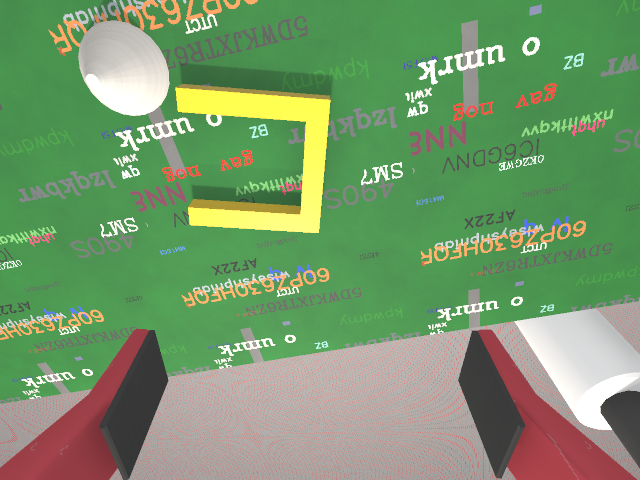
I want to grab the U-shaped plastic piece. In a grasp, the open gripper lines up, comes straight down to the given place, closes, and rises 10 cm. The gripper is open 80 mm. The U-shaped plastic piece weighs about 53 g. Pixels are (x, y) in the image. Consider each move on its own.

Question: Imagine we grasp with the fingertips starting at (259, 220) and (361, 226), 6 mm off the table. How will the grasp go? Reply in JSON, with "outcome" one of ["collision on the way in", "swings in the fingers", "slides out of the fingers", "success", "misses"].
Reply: {"outcome": "collision on the way in"}

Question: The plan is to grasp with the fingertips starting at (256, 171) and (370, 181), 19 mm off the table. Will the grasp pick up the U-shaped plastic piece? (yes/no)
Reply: no

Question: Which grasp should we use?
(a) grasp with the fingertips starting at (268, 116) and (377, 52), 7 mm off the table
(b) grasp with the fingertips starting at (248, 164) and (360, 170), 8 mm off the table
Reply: (b)

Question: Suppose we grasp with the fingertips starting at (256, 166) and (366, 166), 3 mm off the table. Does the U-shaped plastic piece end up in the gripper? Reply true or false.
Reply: true

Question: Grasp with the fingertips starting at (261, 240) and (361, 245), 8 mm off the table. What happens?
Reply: The fingers miss it, and close on air.
